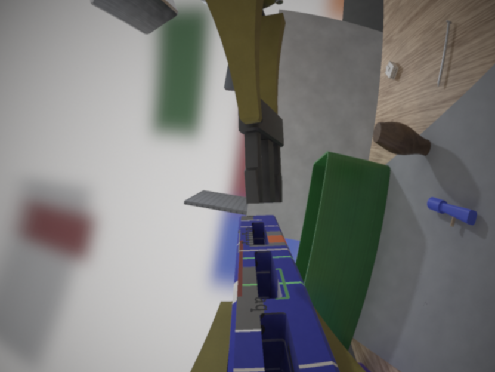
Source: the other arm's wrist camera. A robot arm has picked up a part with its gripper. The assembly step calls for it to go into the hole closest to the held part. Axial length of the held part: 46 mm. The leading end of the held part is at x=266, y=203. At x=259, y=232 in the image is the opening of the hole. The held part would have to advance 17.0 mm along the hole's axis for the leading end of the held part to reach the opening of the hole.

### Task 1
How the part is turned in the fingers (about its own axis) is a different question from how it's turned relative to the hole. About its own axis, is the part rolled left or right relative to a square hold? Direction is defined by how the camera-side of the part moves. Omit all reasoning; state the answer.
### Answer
Left

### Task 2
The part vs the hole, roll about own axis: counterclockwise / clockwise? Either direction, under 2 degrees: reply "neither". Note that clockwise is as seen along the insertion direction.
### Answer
Clockwise

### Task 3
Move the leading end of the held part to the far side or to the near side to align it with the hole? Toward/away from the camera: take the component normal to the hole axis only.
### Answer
Far side

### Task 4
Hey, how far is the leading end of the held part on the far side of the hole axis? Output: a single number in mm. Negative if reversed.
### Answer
-8.0

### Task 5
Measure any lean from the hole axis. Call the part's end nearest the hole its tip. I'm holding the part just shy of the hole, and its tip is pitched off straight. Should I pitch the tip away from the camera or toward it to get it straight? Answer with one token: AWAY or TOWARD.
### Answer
AWAY

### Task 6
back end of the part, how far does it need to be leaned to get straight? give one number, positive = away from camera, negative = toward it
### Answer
-12°

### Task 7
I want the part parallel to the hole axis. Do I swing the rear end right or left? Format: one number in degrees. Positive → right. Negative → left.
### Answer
1

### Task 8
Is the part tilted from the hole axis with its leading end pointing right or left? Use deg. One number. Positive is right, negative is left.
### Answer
1

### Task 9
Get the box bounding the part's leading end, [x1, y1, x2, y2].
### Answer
[245, 202, 282, 203]

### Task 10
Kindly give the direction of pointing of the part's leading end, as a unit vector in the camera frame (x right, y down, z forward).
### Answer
[0.03, 1.00, 0.06]

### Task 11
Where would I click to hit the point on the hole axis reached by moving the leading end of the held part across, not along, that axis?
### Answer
x=258, y=199

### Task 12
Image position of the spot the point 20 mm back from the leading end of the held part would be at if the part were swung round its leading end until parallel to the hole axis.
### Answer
x=265, y=160

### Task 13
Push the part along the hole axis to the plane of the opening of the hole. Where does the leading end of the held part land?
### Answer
x=266, y=237
